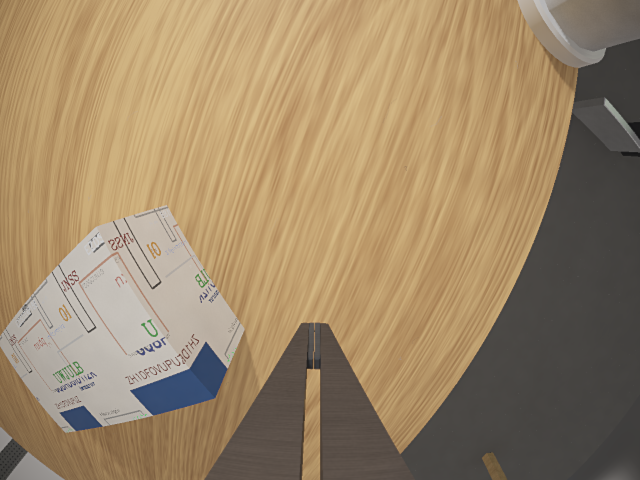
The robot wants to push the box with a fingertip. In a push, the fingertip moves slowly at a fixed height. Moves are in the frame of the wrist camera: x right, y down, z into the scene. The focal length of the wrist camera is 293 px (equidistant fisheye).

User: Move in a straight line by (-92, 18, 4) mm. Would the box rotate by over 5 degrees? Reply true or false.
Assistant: false
